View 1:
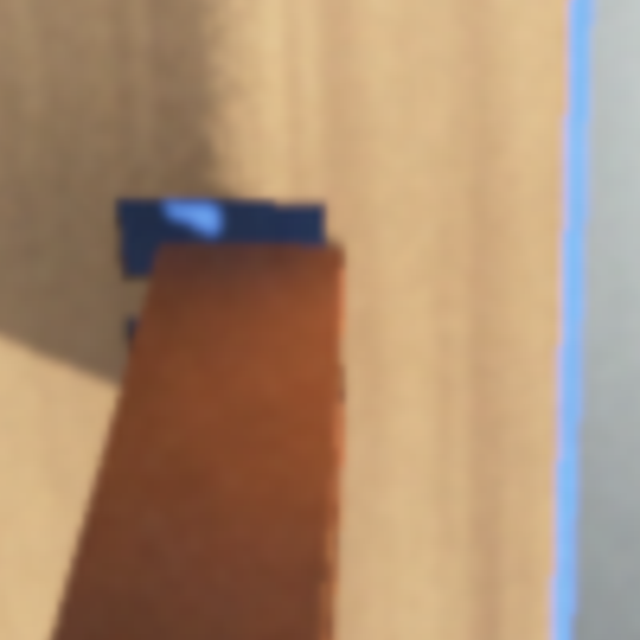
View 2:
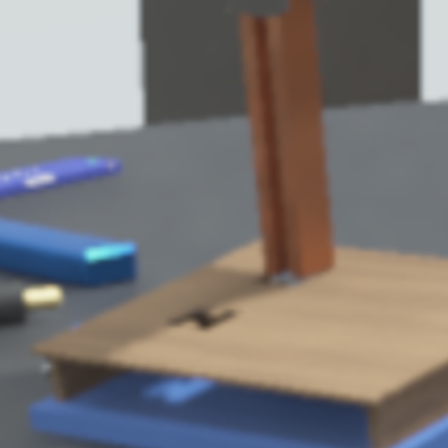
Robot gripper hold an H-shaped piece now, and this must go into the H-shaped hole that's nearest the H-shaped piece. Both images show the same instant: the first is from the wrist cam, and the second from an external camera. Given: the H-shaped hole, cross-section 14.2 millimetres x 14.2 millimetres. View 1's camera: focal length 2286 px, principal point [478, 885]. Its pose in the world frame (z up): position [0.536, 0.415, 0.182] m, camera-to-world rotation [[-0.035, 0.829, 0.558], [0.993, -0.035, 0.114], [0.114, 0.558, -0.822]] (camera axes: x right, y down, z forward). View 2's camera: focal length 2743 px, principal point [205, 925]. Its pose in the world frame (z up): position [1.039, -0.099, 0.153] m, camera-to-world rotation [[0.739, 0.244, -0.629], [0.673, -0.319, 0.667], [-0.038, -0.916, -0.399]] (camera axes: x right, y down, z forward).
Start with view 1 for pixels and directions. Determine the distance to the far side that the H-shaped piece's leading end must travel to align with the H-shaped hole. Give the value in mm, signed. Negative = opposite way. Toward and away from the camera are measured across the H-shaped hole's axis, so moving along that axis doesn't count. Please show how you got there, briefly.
View 1: tip at [255, 331], H-shaped hole at [225, 301]
View 2: tip at [300, 272], H-shaped hole at [289, 276]
Let g be the gap along the axis, d the offset away from view 1's camera, and s the offset to the right in view 1
s ≈ 2.6 mm
In view 1 it looks 1.2 mm out along the axis: 0.36 g + 0.93 d - 0.02 s = 1.2
In view 2 it looks 0.6 mm out along the axis: 0.96 g - 0.24 d + 0.14 s = 0.6
Solving: g = 0.5 mm, d = 1.1 mm
Answer: -1.1
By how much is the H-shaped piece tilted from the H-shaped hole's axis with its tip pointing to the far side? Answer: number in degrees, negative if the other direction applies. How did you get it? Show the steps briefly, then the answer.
If it were straight, the H-shaped piece would be seen about 22° from end-on
It's seen about 20° from end-on
Its back end leans 22 - 20 = 2° to the near side, so its tip points to the far side
Answer: +2
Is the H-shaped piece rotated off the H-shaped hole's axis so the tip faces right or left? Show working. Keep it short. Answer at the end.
Tip at [255, 331]
30 mm back along its center line: [228, 508]
If it were straight, that would be at [201, 517]
The difference has a component of 23.6 px right
At about 17.44 px/mm, that's 23.6 / 17.44 = 1.4 mm
Its back end leans asin(1.4 / 30) = 3° that way, so its tip points left
Answer: Left
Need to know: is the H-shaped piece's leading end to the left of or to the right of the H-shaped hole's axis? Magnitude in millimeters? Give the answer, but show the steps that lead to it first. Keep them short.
Tip at [255, 331], H-shaped hole at [225, 301]
Gap along the axis ≈ 0.6 mm
Pushed straight in, it lands at [256, 328]
Its miss has a component of 37.6 px right
Scale that way ≈ 14.72 px/mm
Offset = 37.6 / 14.72 = 2.6 mm
Answer: Right, 2.6 mm
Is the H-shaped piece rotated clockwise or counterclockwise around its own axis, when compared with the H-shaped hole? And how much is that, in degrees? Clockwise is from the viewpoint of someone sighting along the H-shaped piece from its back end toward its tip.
Clockwise, 1°
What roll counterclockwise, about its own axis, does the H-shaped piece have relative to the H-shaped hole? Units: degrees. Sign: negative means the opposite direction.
-1
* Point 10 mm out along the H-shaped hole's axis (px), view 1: [207, 355]
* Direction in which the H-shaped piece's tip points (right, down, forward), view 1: [-0.03, -0.55, 0.84]
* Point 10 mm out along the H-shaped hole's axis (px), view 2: [284, 236]
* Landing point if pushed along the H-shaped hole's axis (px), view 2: [300, 274]
